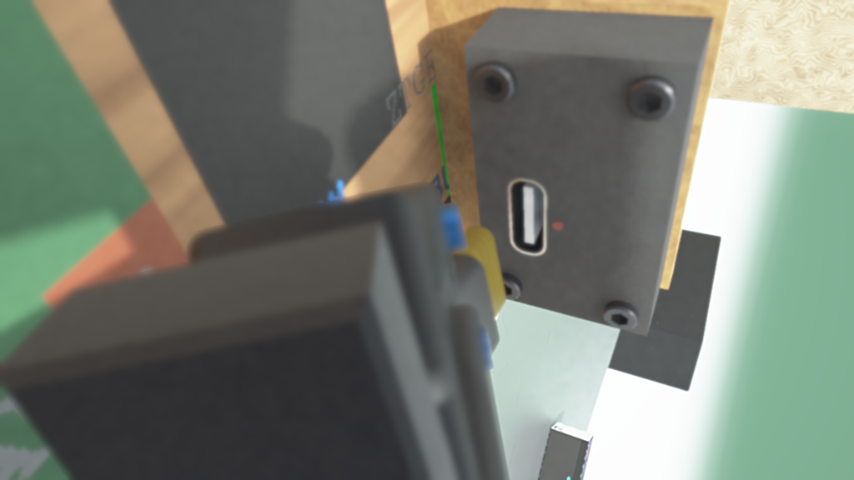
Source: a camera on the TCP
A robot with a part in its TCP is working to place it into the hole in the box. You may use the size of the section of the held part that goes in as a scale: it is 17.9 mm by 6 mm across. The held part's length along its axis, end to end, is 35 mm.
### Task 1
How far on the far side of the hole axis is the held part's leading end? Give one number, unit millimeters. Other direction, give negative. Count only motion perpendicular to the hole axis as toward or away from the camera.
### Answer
3.8
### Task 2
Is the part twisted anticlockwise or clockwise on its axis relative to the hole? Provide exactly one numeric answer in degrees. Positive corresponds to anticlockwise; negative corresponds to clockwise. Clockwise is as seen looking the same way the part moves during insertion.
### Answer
11
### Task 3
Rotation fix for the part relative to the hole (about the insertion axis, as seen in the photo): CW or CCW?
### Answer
CW
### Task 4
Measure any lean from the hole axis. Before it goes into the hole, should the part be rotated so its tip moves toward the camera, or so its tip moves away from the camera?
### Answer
It should be rotated so its tip moves toward the camera.
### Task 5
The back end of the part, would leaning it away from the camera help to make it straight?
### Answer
Yes
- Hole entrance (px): [527, 218]
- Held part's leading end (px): [485, 266]
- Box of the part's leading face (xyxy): [464, 225, 505, 305]
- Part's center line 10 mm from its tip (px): [464, 297]
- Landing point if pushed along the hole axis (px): [509, 224]
